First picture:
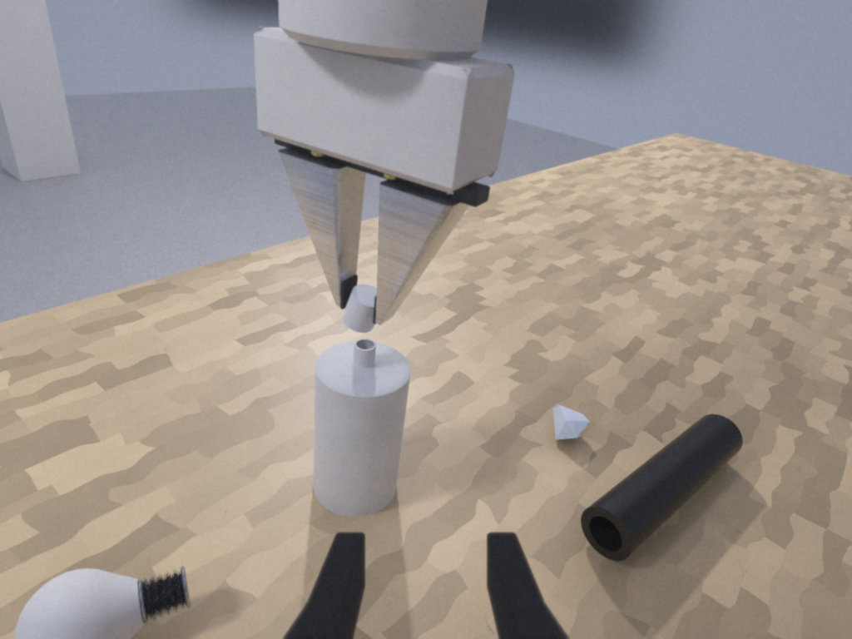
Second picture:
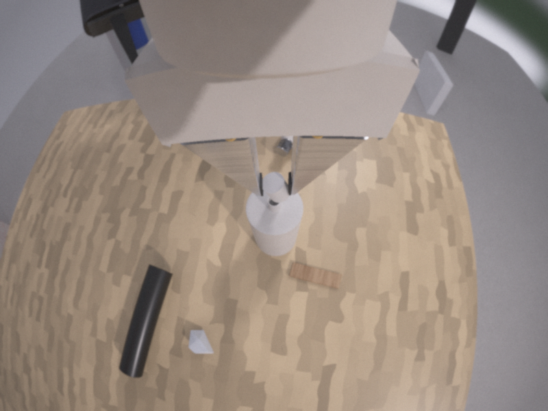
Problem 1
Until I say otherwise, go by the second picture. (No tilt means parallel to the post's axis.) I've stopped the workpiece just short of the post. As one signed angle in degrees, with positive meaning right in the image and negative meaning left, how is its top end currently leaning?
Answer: -17°
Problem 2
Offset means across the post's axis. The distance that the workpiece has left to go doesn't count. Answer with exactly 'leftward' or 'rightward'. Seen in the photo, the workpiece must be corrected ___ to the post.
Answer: leftward
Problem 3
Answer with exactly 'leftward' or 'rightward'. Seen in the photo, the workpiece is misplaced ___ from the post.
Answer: rightward
